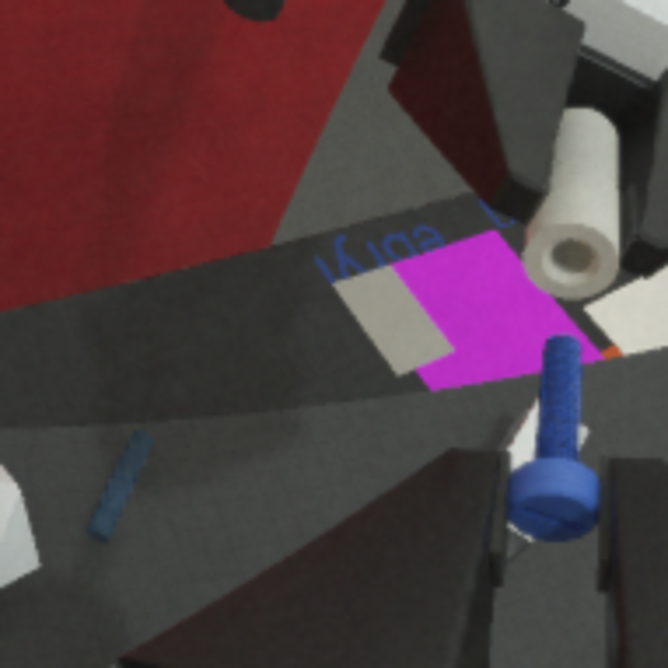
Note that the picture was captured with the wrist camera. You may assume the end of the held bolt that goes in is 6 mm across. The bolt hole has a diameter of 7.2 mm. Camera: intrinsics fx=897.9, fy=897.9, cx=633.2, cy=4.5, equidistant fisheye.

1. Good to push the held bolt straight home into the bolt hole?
Yes. It's lined up and straight, so guide it straight in.
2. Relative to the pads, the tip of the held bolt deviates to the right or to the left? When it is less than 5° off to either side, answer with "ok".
ok
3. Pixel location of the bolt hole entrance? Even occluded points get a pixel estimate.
[570, 262]
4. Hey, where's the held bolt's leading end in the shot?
[563, 346]
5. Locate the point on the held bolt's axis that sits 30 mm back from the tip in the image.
[553, 501]
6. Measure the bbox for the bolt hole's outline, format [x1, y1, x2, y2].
[549, 245, 592, 278]
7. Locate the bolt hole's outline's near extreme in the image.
[572, 245]
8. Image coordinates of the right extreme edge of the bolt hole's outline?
[592, 263]
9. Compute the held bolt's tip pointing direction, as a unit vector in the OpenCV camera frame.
[-0.02, -0.35, 0.94]
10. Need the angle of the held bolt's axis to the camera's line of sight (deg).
42°
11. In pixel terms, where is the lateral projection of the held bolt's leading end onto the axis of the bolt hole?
[565, 345]
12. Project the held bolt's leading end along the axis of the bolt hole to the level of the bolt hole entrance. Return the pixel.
[568, 263]
